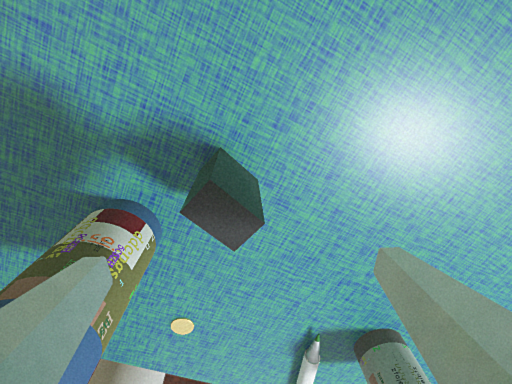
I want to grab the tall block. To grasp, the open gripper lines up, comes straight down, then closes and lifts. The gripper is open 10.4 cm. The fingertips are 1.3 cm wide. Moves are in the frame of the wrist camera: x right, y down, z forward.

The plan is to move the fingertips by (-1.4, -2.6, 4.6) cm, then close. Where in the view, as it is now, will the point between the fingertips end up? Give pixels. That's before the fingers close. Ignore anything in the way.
(224, 196)

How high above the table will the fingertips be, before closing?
3.6 cm

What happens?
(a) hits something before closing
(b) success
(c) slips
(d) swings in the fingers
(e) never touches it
b

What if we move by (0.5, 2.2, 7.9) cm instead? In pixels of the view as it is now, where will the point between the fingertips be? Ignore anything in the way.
(257, 262)

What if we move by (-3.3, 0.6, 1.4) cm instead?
(173, 268)
